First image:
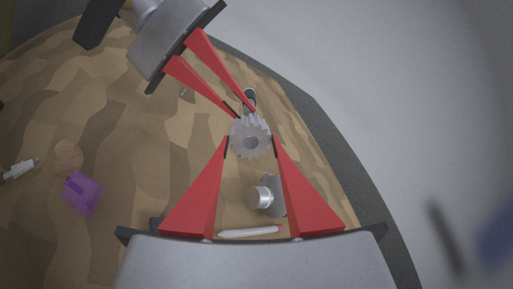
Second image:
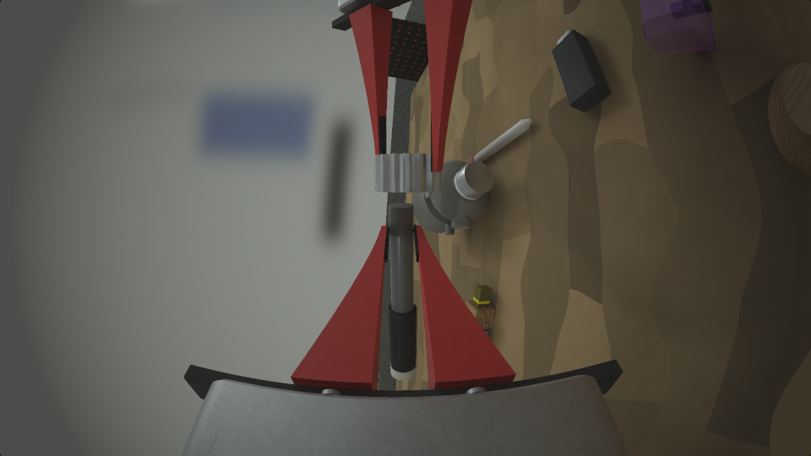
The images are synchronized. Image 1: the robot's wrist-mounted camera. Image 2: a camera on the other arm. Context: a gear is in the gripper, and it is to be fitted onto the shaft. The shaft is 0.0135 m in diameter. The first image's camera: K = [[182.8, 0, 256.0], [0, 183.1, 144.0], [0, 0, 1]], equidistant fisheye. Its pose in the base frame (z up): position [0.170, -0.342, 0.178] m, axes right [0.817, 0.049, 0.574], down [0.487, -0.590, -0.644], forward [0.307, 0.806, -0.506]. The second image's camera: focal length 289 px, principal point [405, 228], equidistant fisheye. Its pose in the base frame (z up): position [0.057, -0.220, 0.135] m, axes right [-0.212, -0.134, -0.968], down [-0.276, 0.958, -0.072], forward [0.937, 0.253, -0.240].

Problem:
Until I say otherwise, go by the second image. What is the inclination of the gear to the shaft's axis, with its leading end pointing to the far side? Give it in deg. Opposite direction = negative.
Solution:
-5.5

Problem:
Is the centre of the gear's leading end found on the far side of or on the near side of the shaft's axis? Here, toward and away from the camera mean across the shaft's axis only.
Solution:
Far side

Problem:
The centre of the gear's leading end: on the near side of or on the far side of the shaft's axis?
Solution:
Far side

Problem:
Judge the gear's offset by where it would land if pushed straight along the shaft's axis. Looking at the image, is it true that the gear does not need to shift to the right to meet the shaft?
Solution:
Yes

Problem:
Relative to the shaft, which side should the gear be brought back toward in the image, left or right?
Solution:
Left

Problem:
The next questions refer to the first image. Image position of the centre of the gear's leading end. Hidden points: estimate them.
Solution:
[249, 131]

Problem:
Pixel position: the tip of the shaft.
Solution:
[249, 122]

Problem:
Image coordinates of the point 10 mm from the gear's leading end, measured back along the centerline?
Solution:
[250, 136]

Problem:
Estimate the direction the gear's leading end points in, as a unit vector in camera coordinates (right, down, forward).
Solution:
[-0.10, -0.55, 0.83]

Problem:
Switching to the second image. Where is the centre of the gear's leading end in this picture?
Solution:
[407, 190]

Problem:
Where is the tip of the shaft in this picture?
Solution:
[401, 205]

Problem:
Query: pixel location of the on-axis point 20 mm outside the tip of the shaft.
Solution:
[400, 168]

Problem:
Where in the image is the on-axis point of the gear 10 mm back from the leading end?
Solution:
[407, 172]

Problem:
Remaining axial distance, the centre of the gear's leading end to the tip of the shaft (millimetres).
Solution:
7.5 mm

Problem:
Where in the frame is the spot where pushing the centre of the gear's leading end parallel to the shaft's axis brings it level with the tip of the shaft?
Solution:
[408, 203]

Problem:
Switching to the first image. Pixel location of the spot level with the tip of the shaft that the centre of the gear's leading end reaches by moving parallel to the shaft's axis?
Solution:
[249, 127]

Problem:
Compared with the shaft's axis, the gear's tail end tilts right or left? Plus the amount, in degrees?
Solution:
3.7° right

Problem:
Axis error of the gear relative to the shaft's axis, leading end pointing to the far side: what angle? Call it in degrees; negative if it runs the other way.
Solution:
-4.1

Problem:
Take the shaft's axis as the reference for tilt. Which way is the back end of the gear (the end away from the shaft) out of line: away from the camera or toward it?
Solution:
Away from the camera

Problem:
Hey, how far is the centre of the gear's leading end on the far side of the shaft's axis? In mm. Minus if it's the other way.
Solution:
5.4

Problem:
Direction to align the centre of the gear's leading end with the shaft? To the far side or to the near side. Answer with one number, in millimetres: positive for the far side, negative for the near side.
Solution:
-5.4
